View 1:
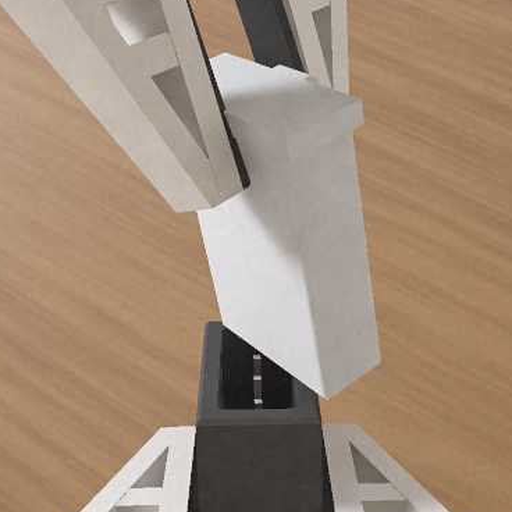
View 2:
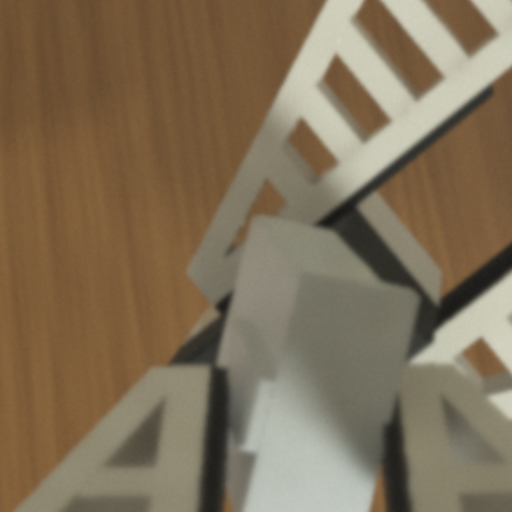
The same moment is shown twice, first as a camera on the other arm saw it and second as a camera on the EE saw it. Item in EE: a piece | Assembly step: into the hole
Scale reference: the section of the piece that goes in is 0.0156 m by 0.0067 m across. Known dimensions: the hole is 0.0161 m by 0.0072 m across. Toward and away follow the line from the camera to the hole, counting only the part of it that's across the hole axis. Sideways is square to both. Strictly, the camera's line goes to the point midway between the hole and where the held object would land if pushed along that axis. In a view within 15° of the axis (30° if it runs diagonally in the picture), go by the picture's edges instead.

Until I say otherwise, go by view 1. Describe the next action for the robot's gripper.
Tilt the piece's tail end 8.0° to the right and 13.0° away from the viewer, pivoting on its tip. Roll it 36.3° clockwise, as seen from its tail end. Shift the piece 3.9 mm to the left and 1.7 mm away from the viewer. Then push it straight in.
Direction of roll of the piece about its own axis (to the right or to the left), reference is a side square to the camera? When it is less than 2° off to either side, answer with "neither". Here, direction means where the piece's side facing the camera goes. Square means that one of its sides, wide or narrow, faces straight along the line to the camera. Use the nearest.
right
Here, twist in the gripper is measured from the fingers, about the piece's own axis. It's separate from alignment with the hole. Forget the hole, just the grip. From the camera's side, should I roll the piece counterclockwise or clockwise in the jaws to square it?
counterclockwise
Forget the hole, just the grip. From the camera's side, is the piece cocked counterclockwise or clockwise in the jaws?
clockwise
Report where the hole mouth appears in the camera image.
[257, 364]
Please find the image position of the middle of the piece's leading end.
[298, 342]
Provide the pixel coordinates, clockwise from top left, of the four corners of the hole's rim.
[221, 327], [290, 325], [299, 408], [216, 410]
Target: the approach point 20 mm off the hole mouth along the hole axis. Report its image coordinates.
[252, 163]
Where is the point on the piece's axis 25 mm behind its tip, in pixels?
[254, 100]
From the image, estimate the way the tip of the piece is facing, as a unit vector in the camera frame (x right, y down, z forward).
[0.17, 0.85, 0.50]
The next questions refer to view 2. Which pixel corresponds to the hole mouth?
[290, 366]
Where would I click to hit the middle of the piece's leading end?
[271, 323]
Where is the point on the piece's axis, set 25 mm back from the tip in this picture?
[324, 423]
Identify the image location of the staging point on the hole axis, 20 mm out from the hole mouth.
[251, 457]
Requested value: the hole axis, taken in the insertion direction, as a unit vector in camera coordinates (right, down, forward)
[0.14, -0.04, 0.99]
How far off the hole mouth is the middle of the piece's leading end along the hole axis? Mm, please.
3.1 mm
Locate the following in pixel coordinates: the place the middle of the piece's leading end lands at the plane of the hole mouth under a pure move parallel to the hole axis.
[276, 312]
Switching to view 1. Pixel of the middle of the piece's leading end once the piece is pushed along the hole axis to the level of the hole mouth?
[298, 372]
